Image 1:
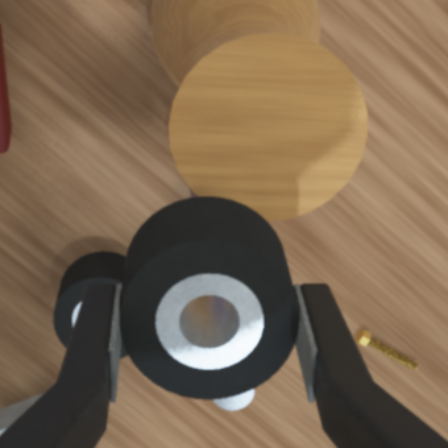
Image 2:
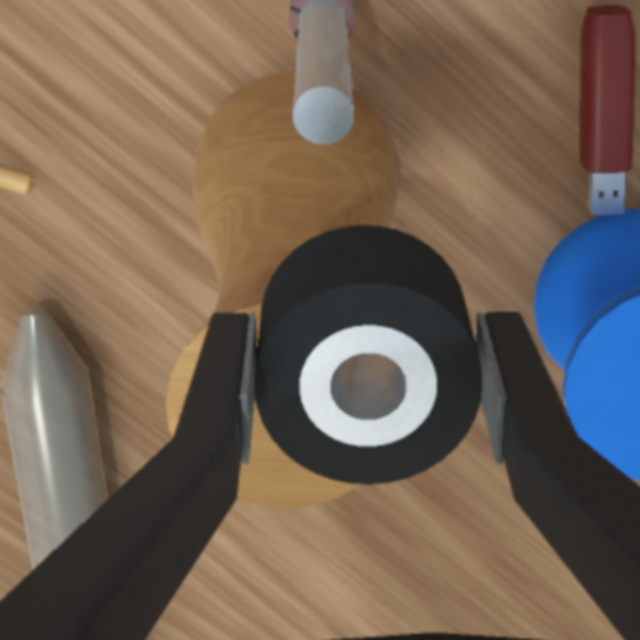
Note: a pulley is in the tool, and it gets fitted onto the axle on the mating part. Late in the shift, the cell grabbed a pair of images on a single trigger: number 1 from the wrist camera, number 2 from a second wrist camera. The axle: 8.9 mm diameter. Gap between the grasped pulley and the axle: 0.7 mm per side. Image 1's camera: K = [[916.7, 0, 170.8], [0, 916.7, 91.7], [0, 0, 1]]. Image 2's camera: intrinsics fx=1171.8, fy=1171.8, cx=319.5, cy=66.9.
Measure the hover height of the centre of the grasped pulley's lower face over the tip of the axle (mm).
4.7 mm
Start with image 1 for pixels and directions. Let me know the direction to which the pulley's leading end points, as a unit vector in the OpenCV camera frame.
[0.00, -0.29, 0.96]
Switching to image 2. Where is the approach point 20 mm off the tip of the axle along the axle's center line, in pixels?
(323, 165)
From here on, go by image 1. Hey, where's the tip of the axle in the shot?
(232, 391)
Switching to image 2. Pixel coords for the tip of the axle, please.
(323, 115)
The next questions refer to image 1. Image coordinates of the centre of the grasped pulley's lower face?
(205, 269)
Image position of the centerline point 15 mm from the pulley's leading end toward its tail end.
(208, 309)
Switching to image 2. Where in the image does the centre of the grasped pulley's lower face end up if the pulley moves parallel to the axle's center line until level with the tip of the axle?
(362, 301)
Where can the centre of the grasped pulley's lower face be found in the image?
(363, 316)
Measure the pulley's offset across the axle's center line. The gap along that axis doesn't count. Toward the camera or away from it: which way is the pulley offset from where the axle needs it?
Away
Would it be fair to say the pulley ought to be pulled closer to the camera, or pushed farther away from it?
pulled
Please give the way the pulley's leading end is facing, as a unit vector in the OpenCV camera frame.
[0.00, -0.29, 0.96]
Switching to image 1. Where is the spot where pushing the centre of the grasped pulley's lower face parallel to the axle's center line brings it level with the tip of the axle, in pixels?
(204, 257)
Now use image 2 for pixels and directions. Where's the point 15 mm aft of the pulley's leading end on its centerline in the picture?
(367, 370)
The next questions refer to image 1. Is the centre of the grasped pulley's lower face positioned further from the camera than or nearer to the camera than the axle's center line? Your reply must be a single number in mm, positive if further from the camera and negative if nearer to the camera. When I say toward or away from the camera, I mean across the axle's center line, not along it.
-30.7
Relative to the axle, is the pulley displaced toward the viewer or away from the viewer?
Toward the viewer
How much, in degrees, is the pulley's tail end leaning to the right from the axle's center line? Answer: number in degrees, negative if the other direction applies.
0
